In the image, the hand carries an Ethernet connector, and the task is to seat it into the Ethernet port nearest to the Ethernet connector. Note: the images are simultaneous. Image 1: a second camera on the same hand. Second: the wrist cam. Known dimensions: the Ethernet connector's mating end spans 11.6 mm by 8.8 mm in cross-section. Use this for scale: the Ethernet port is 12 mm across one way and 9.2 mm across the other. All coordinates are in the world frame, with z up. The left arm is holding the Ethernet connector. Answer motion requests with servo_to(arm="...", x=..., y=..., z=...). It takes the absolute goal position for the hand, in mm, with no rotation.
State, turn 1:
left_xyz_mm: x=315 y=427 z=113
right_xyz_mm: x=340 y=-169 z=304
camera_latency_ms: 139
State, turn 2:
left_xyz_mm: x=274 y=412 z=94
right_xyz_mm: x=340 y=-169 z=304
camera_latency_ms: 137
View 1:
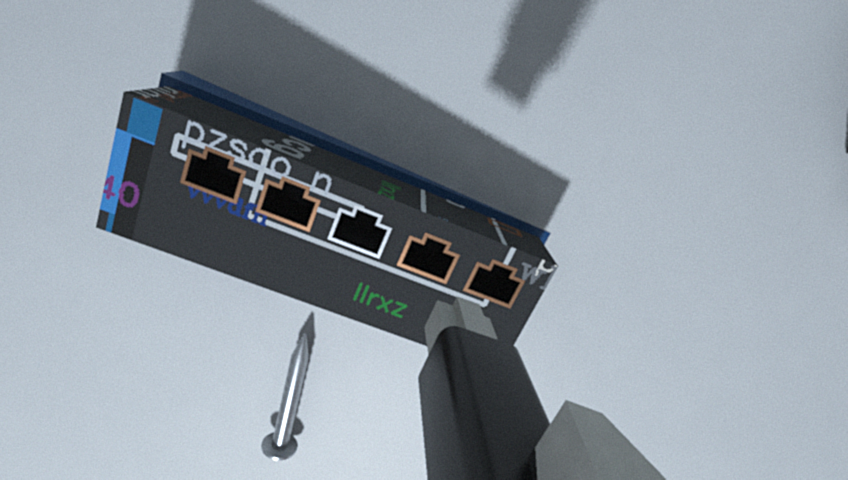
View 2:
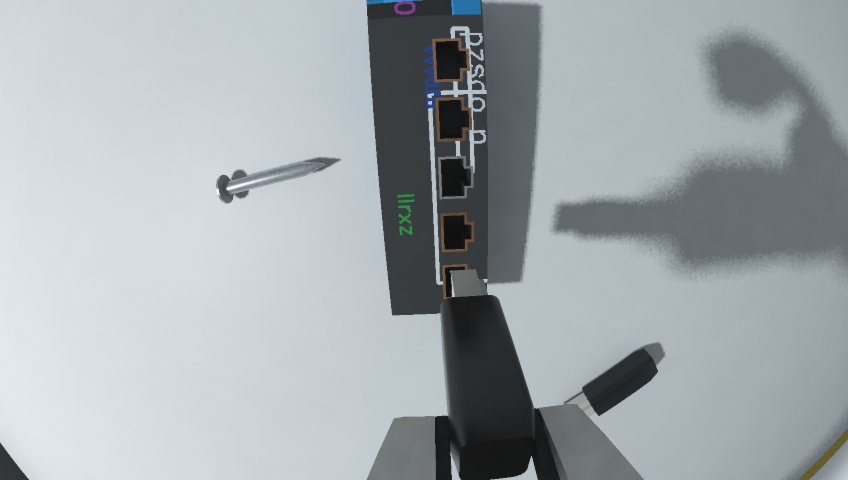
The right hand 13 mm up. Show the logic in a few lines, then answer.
Now at x=340 y=-169 z=304
Move by x=0 y=0 z=13
x: 340 + 0 = 340
y: -169 + 0 = -169
z: 304 + 13 = 317
Final answer: servo_to(arm="right", x=340, y=-169, z=317)

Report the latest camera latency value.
137 ms
